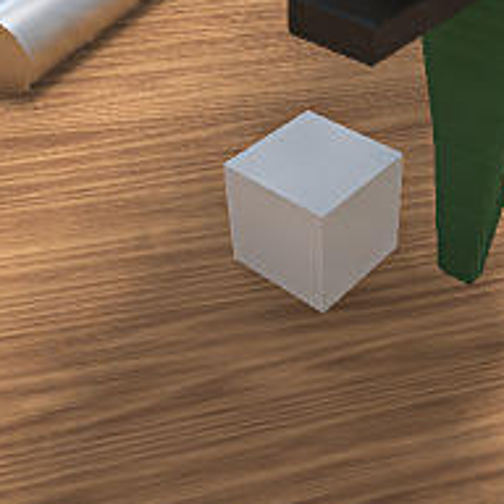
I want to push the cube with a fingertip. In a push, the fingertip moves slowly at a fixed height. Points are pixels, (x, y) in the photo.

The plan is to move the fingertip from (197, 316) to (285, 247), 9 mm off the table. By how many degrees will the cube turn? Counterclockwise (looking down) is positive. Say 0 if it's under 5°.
0
